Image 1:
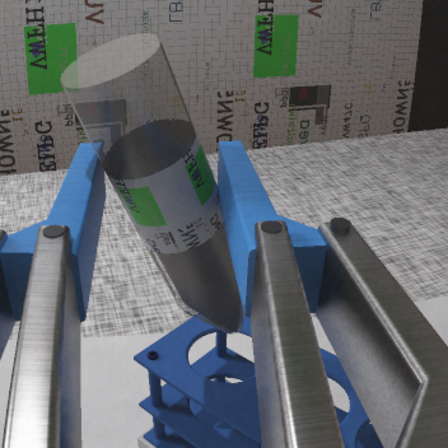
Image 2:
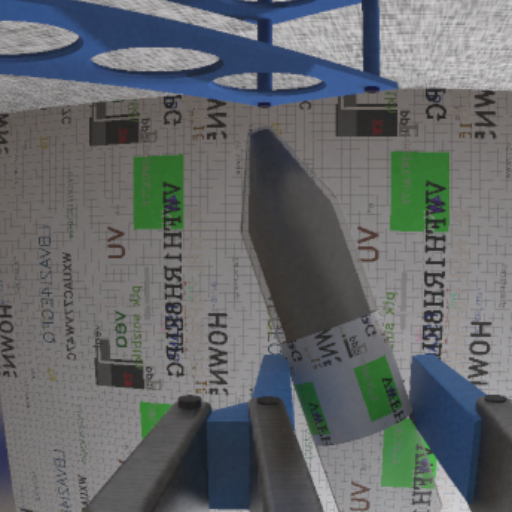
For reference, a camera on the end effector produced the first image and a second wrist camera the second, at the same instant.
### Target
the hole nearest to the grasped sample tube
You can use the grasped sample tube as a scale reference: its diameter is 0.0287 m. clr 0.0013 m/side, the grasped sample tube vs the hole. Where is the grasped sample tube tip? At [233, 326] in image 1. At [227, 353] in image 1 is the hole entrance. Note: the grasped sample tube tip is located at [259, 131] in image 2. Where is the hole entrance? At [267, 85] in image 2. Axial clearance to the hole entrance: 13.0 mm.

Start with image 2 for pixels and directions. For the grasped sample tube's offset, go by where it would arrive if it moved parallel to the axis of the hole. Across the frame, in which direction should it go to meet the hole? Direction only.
right
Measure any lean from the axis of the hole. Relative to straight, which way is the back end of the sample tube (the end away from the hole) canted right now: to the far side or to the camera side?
Camera side
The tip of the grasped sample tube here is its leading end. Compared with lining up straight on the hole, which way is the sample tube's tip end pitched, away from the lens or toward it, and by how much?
Away from the lens, 10°
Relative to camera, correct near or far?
Near
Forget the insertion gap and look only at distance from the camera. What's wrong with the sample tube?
Too far from the camera.
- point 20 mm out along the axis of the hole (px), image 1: [228, 315]
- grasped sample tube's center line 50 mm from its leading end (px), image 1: [190, 238]
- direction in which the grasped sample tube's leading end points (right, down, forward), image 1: [0.29, 0.79, 0.54]
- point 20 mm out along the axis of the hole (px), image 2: [267, 154]
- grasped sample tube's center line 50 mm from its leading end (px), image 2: [318, 298]
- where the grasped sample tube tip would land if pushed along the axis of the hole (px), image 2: [259, 86]
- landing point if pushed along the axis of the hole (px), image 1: [232, 350]
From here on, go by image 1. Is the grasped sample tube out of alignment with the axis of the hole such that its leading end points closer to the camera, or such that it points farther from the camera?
farther
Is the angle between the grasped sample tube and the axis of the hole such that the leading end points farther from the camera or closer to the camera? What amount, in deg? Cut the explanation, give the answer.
farther, 13 deg
